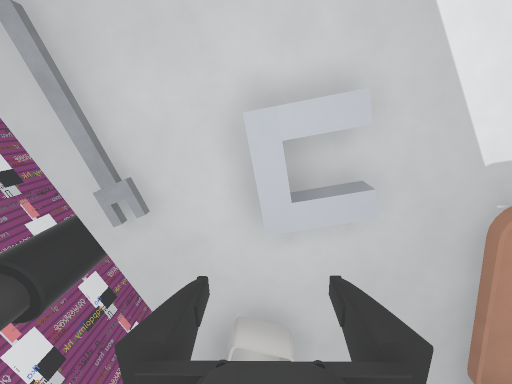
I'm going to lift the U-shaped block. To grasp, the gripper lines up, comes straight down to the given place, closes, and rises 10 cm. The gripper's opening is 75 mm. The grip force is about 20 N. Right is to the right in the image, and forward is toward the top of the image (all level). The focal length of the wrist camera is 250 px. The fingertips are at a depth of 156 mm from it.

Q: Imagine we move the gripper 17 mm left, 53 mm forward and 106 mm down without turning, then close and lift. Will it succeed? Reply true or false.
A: true

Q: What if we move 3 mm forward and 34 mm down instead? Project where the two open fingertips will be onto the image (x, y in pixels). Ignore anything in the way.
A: (218, 253) and (318, 252)

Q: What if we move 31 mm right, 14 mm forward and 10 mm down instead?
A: (259, 258) and (376, 257)
